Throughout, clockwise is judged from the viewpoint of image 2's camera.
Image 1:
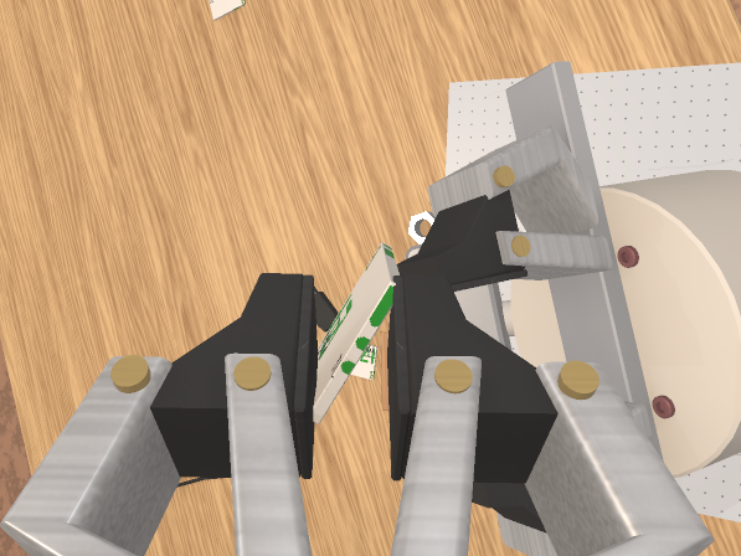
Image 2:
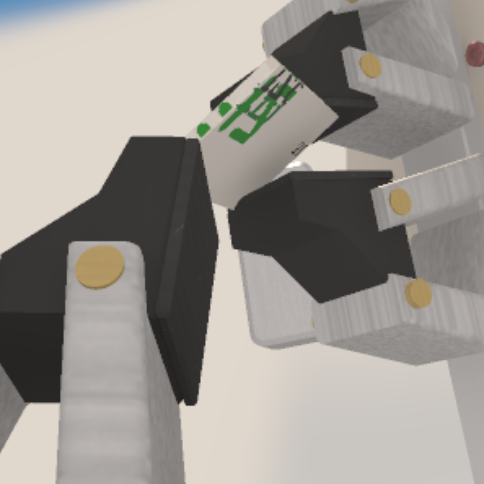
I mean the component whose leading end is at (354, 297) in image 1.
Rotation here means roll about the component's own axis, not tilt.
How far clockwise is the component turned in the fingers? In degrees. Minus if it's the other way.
-30.0
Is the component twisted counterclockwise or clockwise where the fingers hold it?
counterclockwise
